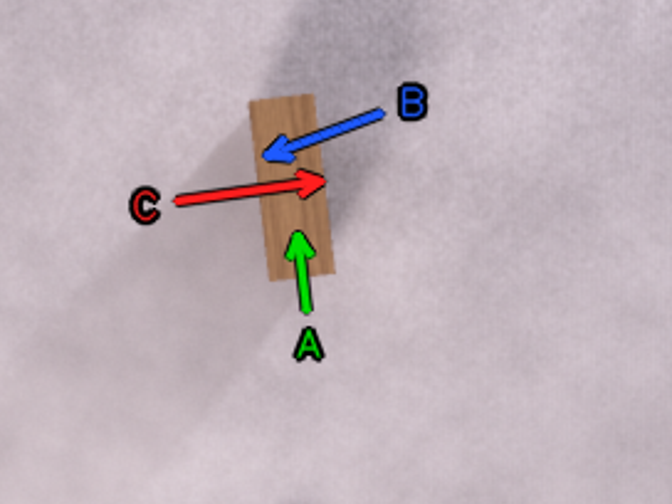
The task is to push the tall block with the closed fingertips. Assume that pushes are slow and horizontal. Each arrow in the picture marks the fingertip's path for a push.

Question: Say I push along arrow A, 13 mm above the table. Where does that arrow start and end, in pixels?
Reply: From [306, 309] to [297, 235]

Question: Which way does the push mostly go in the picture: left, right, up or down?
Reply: up

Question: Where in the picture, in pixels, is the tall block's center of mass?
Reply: [291, 184]

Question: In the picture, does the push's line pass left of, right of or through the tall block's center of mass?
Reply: Through it

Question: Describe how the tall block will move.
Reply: It slides along with almost no turn.
